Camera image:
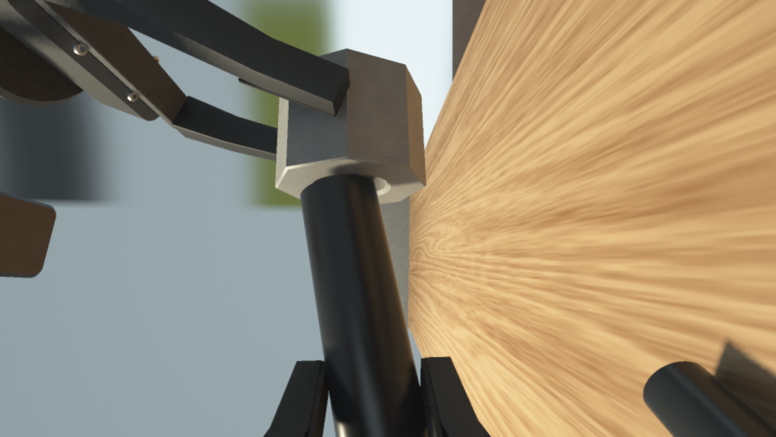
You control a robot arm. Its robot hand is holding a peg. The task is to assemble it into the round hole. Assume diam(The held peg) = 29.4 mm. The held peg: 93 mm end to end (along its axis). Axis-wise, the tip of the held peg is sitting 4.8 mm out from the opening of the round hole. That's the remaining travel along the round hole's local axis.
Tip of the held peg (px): (338, 192)
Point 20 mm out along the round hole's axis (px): (351, 235)
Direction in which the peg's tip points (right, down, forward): [-0.21, -0.92, 0.33]
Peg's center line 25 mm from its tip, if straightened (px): (337, 256)
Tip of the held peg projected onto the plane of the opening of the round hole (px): (338, 180)
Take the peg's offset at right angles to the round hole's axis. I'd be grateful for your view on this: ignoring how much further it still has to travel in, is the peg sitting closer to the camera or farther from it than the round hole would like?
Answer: closer
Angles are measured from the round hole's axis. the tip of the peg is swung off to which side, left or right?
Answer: left
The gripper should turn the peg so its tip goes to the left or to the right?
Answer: So the tip goes to the right.
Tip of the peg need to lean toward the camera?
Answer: Yes
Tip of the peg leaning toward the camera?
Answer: No
